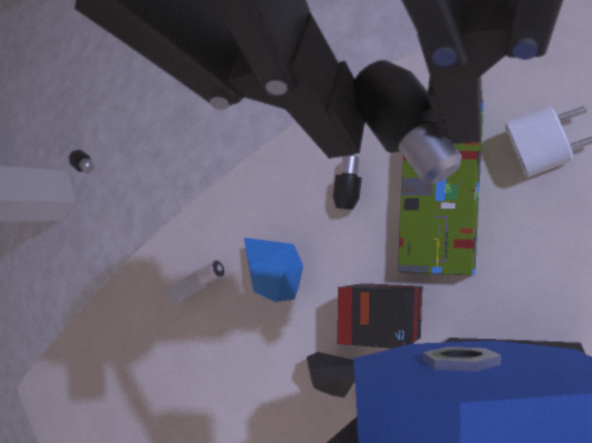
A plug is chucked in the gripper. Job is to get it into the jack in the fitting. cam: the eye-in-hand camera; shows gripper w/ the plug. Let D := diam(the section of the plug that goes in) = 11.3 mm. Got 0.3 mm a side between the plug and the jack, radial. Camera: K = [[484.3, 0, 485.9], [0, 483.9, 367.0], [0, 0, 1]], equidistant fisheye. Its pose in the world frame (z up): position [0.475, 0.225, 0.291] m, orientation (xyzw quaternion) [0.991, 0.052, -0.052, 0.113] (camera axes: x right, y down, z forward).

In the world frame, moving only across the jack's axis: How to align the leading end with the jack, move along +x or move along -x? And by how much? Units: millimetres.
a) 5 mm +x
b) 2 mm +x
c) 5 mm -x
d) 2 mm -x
b
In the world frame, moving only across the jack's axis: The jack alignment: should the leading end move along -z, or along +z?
-z
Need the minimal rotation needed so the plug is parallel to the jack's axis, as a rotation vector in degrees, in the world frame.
[0, 0, -36]
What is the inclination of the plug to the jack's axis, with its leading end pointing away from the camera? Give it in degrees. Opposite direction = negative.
-7
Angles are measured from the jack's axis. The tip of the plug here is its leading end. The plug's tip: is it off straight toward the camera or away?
Toward, by 7°.
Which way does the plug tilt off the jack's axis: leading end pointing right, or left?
right
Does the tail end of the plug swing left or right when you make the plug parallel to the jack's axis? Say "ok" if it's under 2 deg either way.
right
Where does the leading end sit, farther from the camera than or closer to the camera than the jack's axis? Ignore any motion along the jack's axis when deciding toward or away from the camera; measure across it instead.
closer
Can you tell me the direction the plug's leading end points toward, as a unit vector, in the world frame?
[0.64, -0.77, -0.01]
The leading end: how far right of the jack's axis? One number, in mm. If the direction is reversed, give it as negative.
-5
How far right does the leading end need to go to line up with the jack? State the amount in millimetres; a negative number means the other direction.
5
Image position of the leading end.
[446, 173]
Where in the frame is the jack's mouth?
[461, 353]
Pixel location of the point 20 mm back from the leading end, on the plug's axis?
[401, 113]
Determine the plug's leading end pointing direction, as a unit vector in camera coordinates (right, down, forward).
[0.57, 0.81, 0.12]
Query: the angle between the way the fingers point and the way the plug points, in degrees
70
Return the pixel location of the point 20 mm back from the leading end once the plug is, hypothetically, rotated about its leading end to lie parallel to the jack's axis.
[448, 97]
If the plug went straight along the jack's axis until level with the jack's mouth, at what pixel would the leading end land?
[444, 363]
